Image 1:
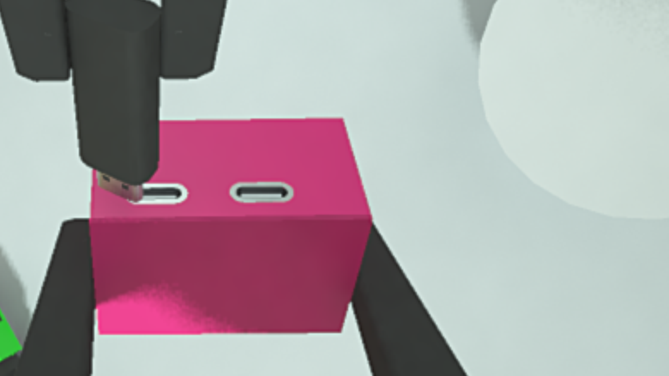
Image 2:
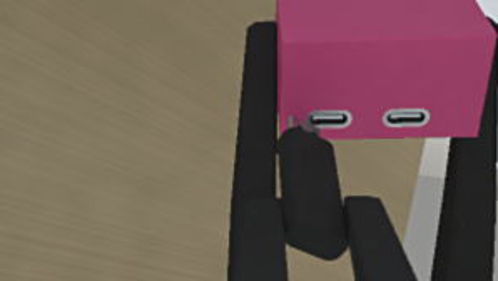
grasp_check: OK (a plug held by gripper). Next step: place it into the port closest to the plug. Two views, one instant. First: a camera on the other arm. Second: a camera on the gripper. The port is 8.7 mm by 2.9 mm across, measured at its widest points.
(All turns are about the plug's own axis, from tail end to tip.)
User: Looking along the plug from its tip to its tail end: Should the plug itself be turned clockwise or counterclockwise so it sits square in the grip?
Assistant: Clockwise
